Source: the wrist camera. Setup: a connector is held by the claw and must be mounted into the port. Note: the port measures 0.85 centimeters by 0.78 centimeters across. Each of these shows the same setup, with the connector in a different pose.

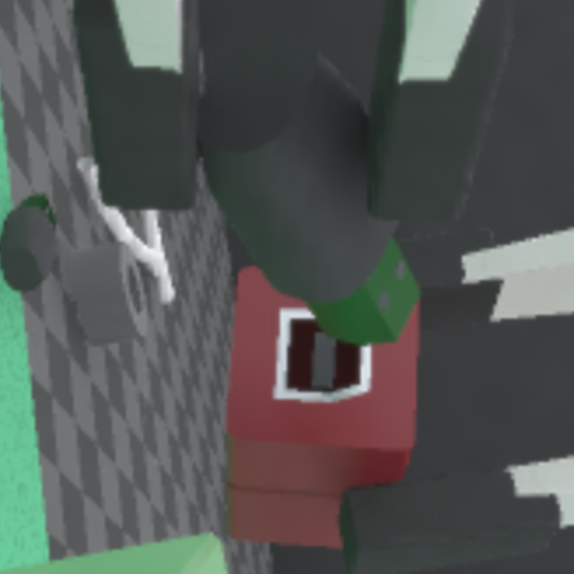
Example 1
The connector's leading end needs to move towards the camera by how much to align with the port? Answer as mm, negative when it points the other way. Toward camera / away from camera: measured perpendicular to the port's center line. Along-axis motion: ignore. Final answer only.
-1.3
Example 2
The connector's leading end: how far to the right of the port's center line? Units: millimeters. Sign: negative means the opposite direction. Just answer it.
4.4
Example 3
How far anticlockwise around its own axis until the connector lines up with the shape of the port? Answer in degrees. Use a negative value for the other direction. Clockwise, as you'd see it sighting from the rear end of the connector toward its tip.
23
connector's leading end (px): (377, 311)
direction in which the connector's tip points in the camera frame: [0.36, 0.43, 0.83]

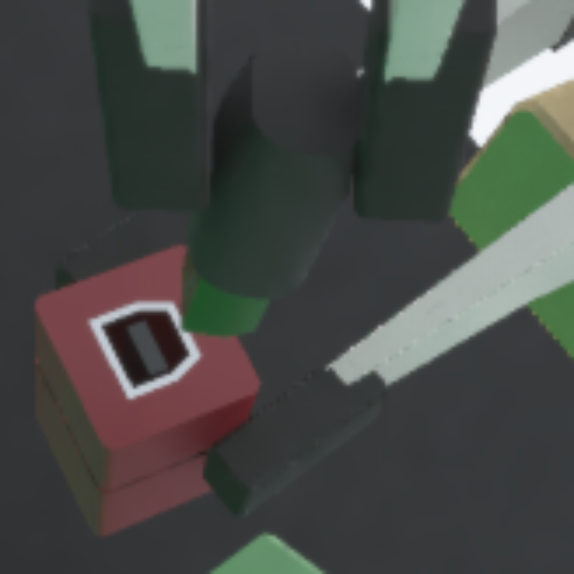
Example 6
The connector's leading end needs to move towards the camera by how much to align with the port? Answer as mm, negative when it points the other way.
-5.3
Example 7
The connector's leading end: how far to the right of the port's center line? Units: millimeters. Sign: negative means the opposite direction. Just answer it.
6.2
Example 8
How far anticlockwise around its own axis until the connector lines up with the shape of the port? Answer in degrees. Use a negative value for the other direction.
29
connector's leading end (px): (218, 301)
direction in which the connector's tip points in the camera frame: [-0.26, 0.38, 0.89]

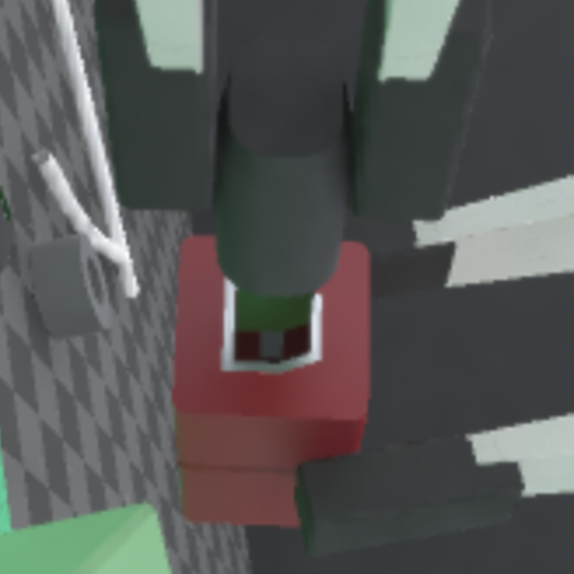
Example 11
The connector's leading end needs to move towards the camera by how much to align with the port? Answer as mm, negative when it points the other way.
0.0
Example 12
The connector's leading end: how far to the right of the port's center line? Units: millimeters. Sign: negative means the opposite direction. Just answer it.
0.0
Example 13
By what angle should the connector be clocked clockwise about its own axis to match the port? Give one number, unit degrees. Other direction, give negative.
0
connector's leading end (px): (274, 296)
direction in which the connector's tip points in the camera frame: [-0.03, 0.35, 0.94]

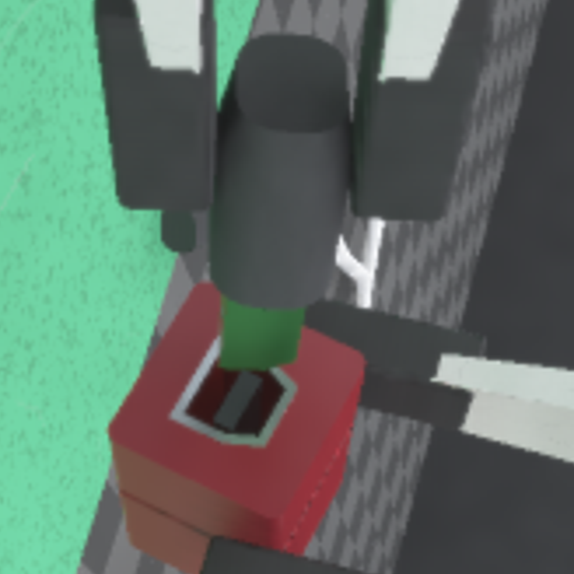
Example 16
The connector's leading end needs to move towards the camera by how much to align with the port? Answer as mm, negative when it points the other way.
3.0
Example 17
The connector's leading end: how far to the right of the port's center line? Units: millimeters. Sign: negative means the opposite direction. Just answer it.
1.7
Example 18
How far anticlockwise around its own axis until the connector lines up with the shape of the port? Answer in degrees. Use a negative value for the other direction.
-27
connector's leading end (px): (257, 338)
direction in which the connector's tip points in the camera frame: [-0.10, 0.53, 0.84]

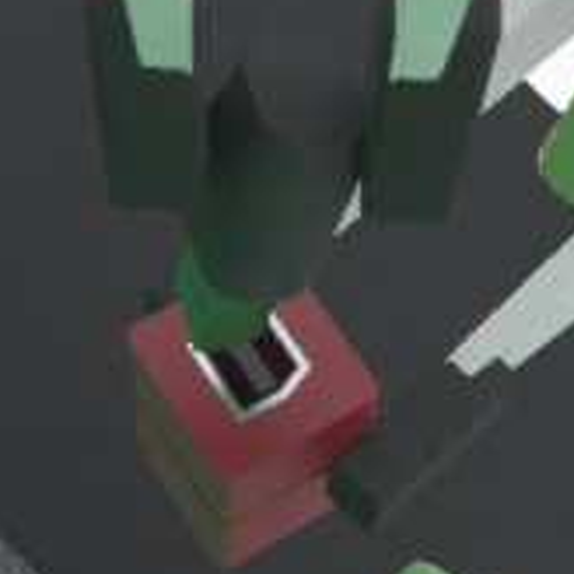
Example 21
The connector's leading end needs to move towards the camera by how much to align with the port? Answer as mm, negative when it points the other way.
-1.0
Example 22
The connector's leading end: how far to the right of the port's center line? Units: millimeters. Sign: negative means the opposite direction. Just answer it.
-3.6
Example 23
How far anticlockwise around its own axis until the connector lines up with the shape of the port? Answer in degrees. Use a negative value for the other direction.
17
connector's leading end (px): (219, 314)
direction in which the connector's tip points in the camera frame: [-0.25, 0.44, 0.86]

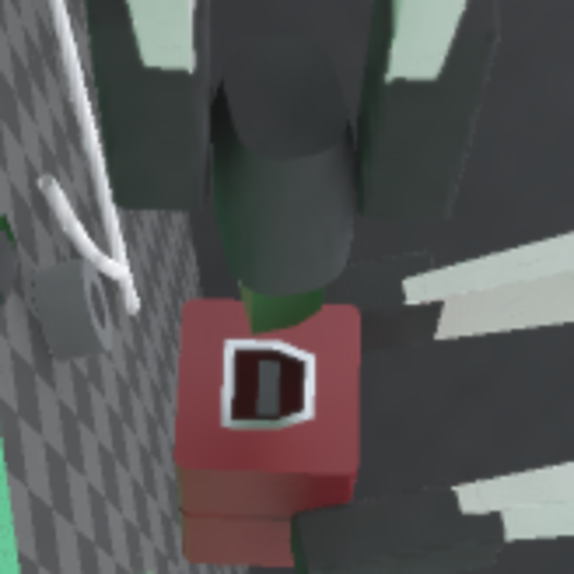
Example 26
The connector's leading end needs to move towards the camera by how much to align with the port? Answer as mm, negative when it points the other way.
2.1
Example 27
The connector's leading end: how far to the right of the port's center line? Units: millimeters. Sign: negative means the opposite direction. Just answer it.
0.4
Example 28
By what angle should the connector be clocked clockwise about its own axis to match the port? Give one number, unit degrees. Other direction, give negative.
15
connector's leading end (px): (278, 293)
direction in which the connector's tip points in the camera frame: [-0.01, 0.34, 0.94]

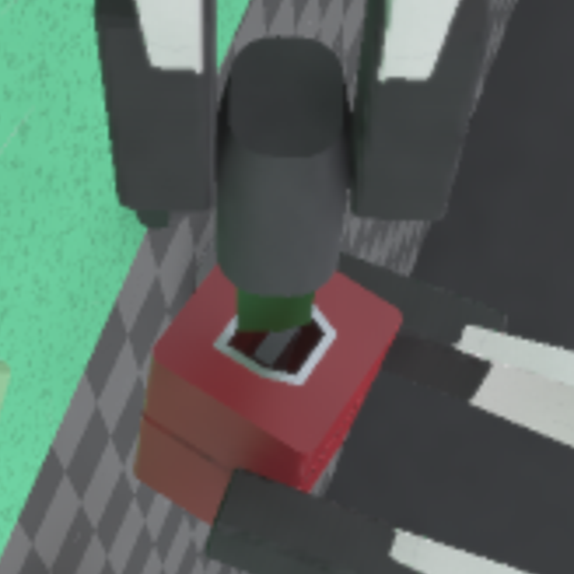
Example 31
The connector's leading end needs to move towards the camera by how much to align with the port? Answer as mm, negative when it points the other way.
-1.0
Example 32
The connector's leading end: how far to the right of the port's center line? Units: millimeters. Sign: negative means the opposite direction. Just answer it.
-1.7
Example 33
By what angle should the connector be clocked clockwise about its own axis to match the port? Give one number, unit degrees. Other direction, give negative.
30
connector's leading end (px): (274, 296)
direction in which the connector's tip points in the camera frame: [-0.03, 0.35, 0.94]

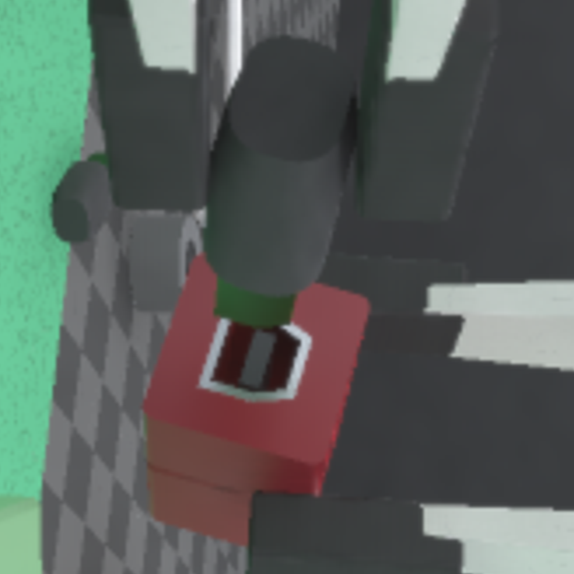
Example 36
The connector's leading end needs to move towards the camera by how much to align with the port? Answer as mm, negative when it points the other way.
1.5
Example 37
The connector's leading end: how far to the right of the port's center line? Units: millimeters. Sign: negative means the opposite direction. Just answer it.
-0.5
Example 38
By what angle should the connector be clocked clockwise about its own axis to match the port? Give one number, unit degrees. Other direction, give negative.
2
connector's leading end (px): (260, 291)
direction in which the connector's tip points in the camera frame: [-0.09, 0.33, 0.94]
